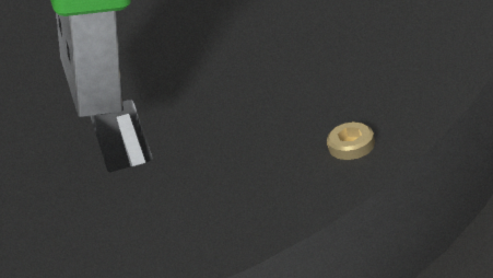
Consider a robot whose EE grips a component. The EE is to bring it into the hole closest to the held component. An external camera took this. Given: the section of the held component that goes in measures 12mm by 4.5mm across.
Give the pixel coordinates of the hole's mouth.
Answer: (120,135)

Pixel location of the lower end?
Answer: (91,85)

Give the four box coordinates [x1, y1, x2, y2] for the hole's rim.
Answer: [88, 98, 153, 173]

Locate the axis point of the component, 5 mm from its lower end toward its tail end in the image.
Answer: (87,42)

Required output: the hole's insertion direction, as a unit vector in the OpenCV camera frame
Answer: [0.10, 0.76, 0.65]

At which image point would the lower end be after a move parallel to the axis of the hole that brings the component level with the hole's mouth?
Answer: (110,150)

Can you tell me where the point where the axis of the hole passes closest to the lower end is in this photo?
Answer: (101,70)

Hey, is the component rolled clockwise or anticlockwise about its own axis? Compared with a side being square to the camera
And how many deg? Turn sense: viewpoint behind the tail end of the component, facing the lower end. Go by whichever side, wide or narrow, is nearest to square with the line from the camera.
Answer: anticlockwise, 6.6 degrees

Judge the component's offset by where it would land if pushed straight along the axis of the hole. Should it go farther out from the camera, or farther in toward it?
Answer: Farther out from the camera, 2.3 mm.

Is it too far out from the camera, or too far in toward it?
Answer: Too far in toward the camera, 2.3 mm.

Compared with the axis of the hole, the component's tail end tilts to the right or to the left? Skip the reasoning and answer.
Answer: right

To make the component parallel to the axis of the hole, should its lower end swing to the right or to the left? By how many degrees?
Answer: right, 9.7 degrees

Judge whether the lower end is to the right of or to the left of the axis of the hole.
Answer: left
